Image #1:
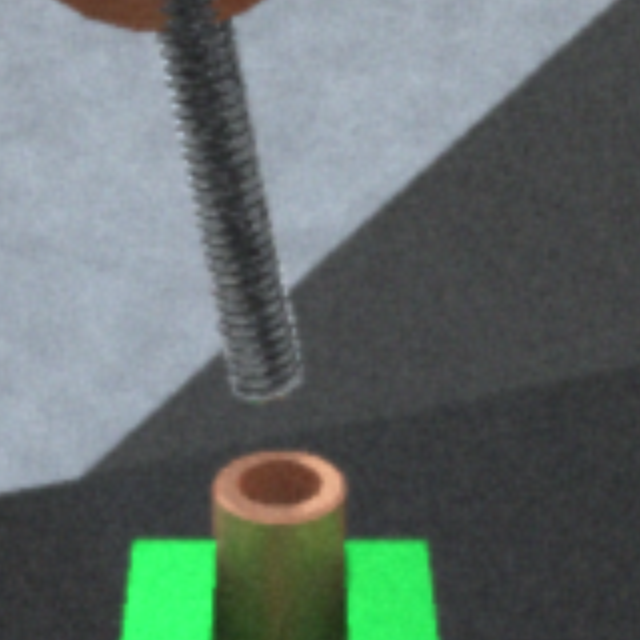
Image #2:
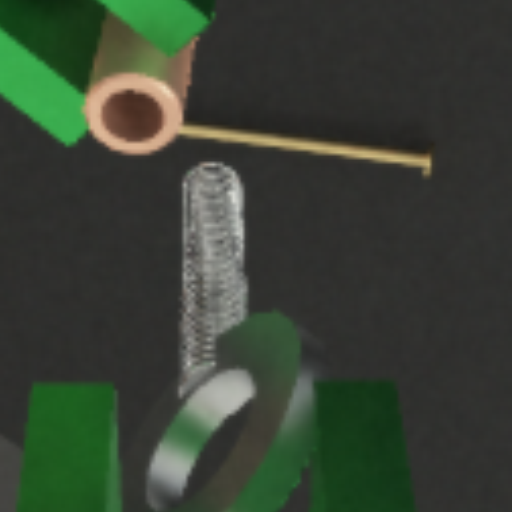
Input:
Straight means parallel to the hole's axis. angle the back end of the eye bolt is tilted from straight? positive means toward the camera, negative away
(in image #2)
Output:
+9°
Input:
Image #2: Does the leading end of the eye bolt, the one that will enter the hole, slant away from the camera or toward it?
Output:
away
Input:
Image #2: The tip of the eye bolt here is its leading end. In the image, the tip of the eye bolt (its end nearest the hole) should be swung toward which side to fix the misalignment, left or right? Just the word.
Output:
right
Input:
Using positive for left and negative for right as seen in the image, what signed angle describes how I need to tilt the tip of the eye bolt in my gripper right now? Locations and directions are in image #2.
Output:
-4°
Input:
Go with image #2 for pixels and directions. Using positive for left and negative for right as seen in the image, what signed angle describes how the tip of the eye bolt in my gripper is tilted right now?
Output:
4°
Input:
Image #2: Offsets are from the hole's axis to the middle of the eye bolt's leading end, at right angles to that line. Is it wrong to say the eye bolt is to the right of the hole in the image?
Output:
No
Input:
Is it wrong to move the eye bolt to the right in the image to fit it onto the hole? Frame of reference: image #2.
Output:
Yes
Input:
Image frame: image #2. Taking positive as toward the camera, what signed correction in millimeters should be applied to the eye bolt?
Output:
+4.9 mm
